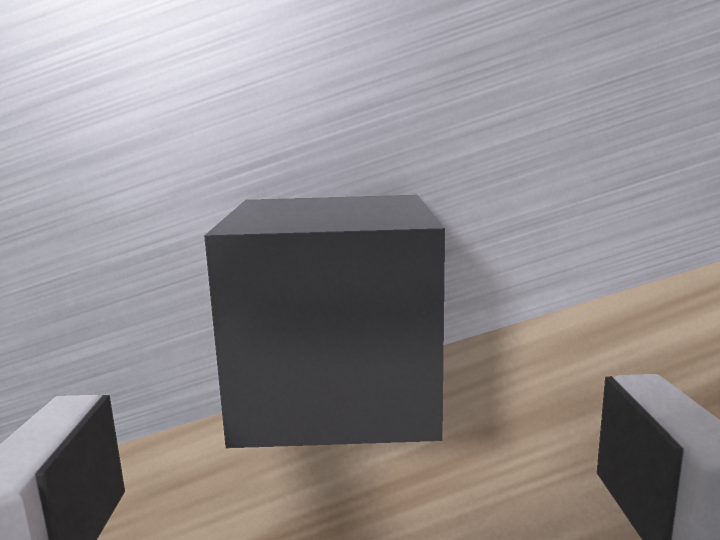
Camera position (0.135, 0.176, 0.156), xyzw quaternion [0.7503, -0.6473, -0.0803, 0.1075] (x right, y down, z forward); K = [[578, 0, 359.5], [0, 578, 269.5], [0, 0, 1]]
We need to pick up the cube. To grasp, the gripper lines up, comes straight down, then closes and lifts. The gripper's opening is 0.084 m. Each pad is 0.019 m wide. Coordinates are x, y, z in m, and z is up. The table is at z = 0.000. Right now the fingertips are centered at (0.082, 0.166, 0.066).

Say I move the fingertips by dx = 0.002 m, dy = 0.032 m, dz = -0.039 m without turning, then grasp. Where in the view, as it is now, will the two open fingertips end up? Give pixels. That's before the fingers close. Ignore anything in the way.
(43, 326) and (402, 313)

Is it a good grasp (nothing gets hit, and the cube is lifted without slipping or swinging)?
No.
